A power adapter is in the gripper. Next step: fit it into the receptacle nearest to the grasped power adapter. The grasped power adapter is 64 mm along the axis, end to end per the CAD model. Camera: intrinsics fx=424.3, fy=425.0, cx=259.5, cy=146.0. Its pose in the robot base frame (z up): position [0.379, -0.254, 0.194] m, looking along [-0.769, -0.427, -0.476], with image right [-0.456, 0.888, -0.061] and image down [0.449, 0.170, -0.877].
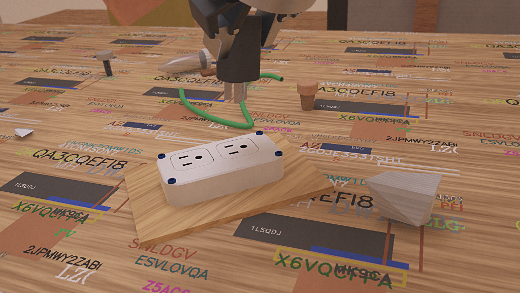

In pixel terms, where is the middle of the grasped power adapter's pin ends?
(237, 100)
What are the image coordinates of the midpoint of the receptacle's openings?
(237, 148)
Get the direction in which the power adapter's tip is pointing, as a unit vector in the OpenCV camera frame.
[-0.03, 0.94, 0.35]
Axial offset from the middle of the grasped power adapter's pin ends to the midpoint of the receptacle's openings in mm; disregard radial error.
41.8 mm
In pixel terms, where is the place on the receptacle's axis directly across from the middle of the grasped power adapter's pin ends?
(232, 101)
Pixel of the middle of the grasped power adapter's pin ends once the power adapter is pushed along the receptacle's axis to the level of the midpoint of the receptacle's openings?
(242, 147)
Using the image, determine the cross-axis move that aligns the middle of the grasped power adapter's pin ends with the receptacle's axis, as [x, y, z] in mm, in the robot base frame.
[2.8, -3.4, 0.0]
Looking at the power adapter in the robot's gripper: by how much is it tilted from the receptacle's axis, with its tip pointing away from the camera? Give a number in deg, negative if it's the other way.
-8
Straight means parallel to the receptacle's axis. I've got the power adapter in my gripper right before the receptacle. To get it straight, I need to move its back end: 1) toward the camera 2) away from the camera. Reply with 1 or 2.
1
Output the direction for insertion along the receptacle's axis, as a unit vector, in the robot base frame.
[0.00, 0.00, -1.00]
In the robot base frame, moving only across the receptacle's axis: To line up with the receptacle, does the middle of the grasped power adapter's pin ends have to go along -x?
no
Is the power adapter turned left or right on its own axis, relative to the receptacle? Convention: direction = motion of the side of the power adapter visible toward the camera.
right
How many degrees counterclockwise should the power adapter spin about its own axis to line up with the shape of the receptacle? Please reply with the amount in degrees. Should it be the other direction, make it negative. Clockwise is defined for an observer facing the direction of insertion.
-19
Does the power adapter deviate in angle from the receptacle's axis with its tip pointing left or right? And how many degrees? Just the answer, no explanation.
6° left
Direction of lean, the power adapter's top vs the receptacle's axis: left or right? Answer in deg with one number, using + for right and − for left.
6
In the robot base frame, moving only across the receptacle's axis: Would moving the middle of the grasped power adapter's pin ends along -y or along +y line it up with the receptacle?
-y
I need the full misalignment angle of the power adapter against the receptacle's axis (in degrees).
10
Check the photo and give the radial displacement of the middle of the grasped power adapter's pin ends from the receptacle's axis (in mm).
4.4
